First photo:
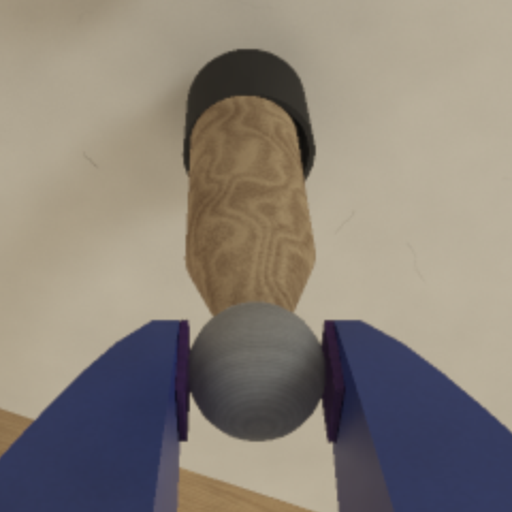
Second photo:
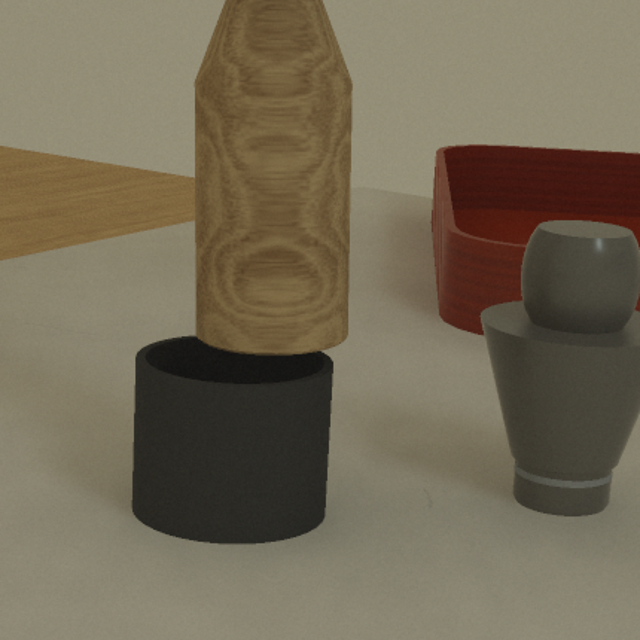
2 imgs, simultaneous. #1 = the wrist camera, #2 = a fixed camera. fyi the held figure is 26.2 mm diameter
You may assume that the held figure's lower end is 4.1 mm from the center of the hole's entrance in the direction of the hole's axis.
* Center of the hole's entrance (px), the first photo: (248, 155)
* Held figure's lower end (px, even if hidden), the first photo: (243, 143)
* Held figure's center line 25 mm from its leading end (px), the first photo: (247, 203)
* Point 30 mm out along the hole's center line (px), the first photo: (252, 225)
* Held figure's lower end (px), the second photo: (271, 336)
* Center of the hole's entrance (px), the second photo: (235, 359)
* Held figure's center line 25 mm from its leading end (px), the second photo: (272, 192)
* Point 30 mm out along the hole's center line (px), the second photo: (242, 186)
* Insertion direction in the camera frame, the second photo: [-0.05, 0.96, 0.26]
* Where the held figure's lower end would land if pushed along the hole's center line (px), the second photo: (270, 359)
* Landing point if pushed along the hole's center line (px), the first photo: (243, 134)

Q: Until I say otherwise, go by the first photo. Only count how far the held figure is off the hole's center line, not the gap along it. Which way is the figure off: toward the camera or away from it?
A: Toward the camera, 6.2 mm.

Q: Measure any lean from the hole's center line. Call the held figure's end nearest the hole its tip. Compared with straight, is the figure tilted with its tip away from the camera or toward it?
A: It's tilted with its tip toward the camera.

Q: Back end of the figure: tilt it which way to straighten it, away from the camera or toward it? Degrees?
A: Toward the camera, 2°

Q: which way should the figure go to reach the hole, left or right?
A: right

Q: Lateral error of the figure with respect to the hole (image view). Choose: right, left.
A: Left

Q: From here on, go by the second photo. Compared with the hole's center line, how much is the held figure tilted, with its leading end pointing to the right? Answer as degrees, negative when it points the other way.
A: +2
